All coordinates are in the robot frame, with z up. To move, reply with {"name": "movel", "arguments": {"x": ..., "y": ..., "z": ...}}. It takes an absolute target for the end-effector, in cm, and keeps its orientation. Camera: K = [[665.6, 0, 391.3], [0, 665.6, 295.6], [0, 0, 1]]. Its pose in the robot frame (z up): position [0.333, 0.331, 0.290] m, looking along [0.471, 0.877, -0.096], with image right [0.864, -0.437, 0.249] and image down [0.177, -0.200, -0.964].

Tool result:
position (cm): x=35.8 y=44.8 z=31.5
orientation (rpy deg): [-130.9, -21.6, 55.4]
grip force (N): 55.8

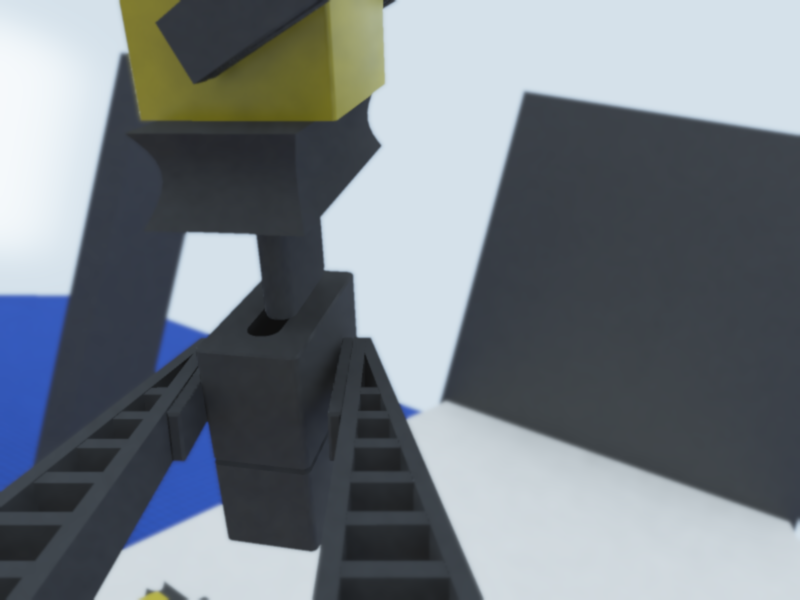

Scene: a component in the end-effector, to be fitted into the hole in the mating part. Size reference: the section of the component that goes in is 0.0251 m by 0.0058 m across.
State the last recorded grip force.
55.8 N
